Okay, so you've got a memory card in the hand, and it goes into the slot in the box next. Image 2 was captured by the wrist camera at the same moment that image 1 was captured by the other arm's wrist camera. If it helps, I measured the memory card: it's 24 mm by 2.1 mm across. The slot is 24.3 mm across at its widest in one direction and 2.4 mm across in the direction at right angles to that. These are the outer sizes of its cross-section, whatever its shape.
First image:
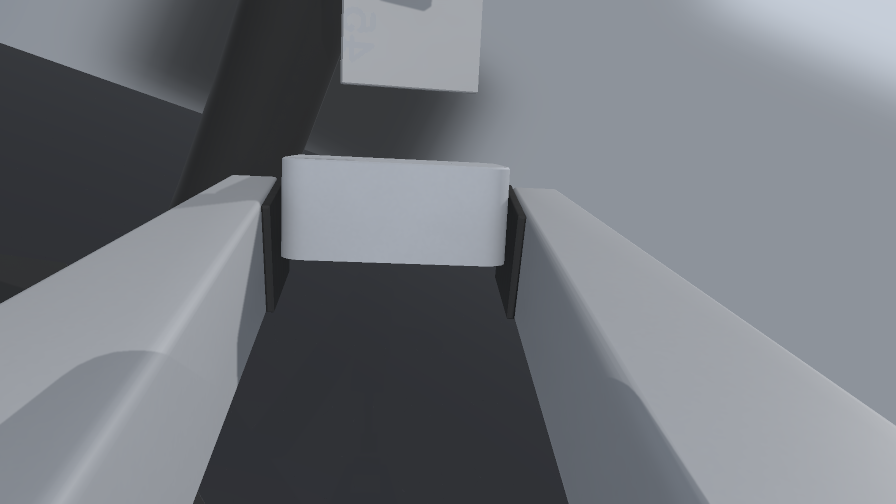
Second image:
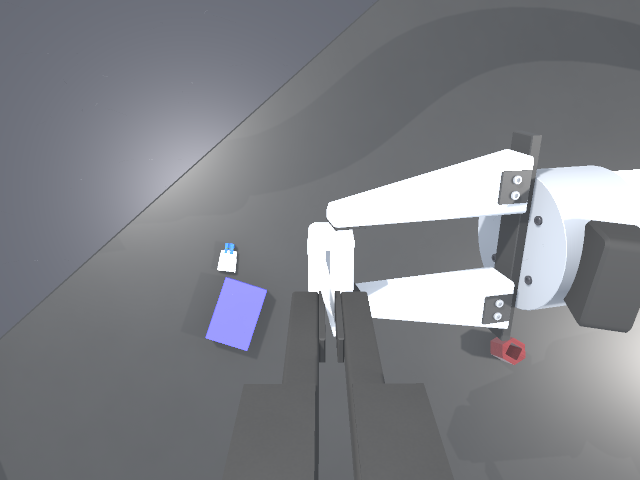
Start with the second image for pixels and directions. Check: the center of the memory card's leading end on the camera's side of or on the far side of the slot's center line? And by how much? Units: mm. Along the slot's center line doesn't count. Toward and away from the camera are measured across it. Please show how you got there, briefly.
The second image: leading end at (327, 276), slot at (327, 274)
The first image: leading end at (410, 88), slot at (382, 159)
Let g be the gap along the axis, d the offset away from the second image's camera, and s the offset to the right in the second image
s ≈ 0.0 mm
In the second image it looks 1.2 mm out along the axis: 0.42 g + 0.91 d = 1.2
In the first image it looks 12.4 mm out along the axis: 1.0 g - 0.03 s = 12.4
Solving: g = 12.4 mm, d = -4.4 mm
So: 4.4 mm to the camera's side
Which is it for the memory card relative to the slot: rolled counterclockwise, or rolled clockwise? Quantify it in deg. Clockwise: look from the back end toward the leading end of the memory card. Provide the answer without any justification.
14° counterclockwise
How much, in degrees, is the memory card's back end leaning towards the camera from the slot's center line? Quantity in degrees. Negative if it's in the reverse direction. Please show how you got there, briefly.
Leading end at (327, 276)
30 mm back along its center line: (329, 308)
If it were straight, that would be at (329, 308)
The difference has a component of 0.0 px away from the camera
At about 2.19 px/mm, that's 0.0 / 2.19 = 0.0 mm
Its back end leans asin(0.0 / 30) = 0° that way
So: 0
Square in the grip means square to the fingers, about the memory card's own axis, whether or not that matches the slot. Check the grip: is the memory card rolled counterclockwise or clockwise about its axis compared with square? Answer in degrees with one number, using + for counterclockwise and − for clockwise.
14
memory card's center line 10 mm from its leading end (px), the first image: (412, 28)
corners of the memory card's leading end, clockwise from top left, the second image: (319, 253), (323, 252), (336, 298), (331, 299)
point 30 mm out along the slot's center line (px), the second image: (328, 303)
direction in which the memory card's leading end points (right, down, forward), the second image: [0.00, -0.36, 0.93]
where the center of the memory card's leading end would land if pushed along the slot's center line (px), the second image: (327, 265)
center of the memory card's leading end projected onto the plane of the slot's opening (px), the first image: (407, 160)
